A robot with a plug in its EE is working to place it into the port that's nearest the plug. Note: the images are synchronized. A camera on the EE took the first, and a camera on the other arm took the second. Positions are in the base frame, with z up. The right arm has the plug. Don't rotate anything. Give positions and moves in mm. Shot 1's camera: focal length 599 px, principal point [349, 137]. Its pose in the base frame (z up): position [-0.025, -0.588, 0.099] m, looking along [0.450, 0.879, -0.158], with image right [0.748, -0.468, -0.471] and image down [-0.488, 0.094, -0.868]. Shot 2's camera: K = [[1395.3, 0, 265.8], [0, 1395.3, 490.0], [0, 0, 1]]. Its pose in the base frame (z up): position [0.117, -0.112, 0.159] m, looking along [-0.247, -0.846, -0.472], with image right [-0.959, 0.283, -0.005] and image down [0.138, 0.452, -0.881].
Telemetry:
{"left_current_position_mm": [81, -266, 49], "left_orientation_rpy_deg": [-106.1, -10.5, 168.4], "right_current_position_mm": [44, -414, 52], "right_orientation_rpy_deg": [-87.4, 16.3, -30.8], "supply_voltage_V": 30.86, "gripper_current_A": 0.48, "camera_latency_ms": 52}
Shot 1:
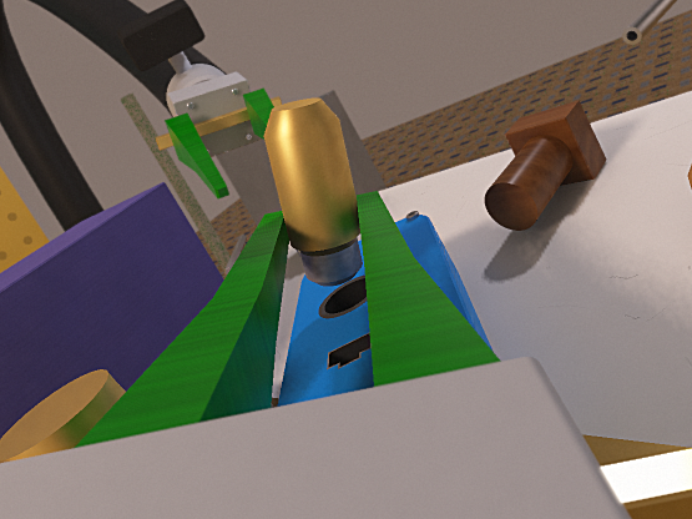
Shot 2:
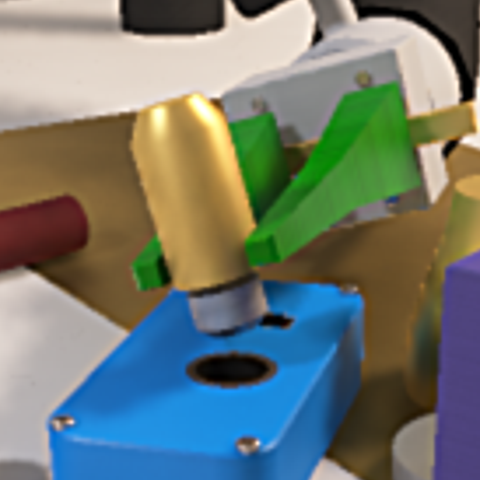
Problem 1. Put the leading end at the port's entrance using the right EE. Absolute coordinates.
[46, -411, 43]
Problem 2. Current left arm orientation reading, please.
[-106.1, -10.5, 168.4]
